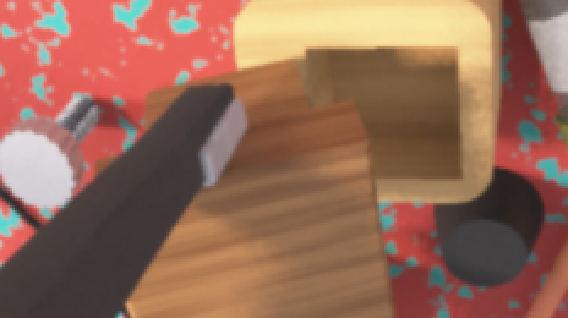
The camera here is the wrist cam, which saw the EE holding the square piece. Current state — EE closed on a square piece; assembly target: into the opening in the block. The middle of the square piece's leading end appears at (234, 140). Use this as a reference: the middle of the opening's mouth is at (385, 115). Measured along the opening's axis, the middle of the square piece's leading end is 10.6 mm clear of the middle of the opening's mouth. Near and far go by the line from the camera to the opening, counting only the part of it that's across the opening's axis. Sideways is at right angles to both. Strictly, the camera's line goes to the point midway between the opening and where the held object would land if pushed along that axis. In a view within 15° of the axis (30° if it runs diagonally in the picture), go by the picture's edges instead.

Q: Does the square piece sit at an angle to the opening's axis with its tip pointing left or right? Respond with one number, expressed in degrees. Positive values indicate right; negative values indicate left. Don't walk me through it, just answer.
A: -18.9
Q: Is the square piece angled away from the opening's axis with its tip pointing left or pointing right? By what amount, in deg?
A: Left, 18.9 deg
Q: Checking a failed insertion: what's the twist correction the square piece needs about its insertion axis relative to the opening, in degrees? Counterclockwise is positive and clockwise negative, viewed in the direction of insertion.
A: -1.7°
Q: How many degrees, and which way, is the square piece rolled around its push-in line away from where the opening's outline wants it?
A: 1.7° counterclockwise.
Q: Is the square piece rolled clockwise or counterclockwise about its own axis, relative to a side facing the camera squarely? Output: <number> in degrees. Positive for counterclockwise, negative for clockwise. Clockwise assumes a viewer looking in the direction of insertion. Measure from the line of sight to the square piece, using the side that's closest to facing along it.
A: 4.3
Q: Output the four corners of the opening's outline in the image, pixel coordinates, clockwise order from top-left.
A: (304, 48), (458, 46), (462, 179), (321, 178)
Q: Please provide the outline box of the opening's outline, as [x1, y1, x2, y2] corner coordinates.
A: [304, 46, 462, 179]
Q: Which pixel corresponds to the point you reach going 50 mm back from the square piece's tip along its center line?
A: (252, 256)
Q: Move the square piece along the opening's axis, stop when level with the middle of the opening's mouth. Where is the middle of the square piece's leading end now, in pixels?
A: (246, 119)
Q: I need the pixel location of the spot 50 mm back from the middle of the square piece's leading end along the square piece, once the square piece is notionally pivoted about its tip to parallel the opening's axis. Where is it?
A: (163, 266)
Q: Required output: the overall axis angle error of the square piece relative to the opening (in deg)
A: 21.9 deg
